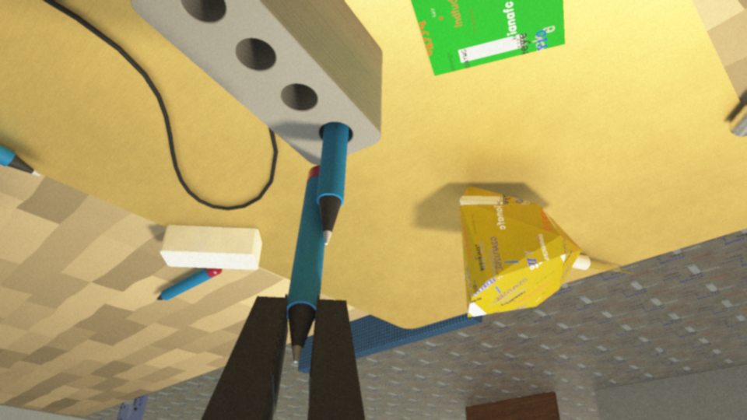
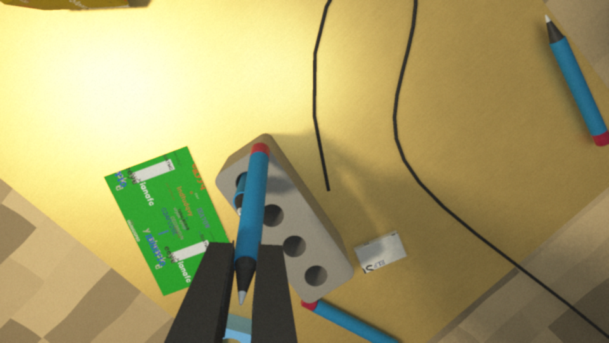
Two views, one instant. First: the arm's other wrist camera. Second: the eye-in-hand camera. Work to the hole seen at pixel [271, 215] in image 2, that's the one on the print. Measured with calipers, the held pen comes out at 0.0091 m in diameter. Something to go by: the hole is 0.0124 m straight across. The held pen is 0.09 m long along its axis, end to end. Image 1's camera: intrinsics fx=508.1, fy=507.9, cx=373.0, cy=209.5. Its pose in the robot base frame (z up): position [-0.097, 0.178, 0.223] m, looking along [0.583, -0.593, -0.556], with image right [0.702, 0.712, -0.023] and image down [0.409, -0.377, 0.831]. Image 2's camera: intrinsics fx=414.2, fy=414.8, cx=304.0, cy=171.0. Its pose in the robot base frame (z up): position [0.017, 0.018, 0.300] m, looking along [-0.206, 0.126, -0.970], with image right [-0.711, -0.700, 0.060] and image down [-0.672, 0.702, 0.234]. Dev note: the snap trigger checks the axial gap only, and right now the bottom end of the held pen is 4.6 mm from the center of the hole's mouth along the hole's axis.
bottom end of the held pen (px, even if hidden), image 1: (319, 174)
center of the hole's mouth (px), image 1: (299, 98)
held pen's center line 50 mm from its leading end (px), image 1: (309, 256)
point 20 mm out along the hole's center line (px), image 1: (292, 142)
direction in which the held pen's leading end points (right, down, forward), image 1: [-0.02, -0.57, 0.82]
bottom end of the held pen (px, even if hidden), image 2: (260, 149)
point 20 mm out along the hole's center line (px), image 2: (271, 230)
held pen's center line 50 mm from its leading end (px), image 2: (251, 218)
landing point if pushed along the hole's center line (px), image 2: (260, 147)
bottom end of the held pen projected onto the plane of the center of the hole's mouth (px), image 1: (320, 164)

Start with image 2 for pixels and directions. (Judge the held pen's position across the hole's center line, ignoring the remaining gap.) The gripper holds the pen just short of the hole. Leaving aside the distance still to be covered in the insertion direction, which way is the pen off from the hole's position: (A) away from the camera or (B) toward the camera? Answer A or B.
B

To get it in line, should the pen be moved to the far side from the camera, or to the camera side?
To the far side from the camera, 35 mm.

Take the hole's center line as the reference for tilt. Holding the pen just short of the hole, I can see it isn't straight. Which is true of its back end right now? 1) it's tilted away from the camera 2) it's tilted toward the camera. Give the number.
1

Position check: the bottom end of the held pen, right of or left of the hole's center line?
left

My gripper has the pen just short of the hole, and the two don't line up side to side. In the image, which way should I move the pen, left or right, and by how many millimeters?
Right, 9 mm
